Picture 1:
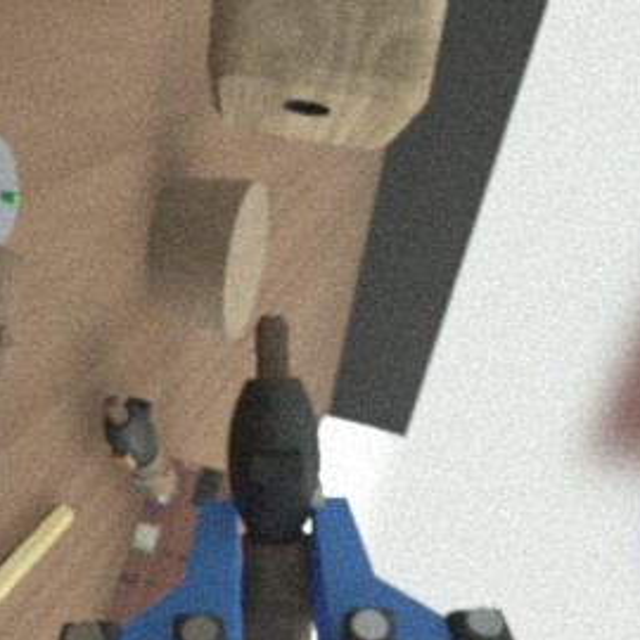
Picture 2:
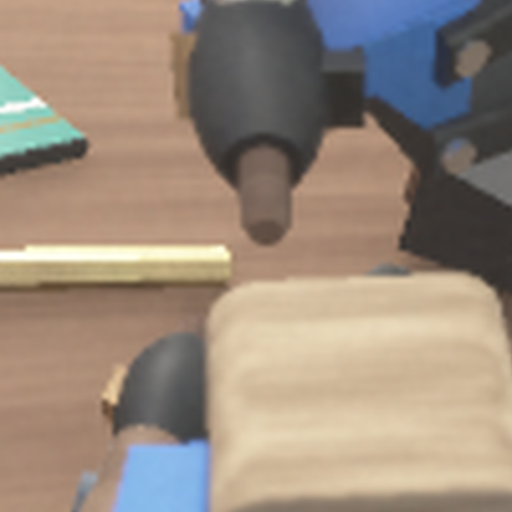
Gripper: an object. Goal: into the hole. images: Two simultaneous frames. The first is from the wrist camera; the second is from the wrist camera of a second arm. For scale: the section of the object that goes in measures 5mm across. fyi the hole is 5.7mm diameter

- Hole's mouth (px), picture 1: [306, 108]
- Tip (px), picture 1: [271, 315]
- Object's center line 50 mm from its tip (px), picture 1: [276, 623]
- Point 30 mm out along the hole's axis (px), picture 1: [270, 380]
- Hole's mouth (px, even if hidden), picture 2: [391, 385]
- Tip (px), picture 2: [267, 233]
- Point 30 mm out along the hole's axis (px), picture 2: [363, 176]
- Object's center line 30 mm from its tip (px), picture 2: [255, 23]
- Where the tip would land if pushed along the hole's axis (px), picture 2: [275, 394]
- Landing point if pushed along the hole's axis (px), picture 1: [295, 130]
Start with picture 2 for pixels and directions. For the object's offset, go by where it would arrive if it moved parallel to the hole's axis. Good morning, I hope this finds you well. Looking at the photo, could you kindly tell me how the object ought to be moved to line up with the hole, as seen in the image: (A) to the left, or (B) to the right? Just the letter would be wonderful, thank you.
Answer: B
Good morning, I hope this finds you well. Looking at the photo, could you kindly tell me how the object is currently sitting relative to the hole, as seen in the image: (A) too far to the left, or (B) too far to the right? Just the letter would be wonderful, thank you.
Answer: A
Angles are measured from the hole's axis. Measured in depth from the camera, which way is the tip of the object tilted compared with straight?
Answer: Away from the camera
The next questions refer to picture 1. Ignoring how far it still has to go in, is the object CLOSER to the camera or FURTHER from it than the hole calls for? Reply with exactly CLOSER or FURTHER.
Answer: FURTHER
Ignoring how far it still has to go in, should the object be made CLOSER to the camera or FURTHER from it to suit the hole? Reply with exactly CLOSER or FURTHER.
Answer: CLOSER
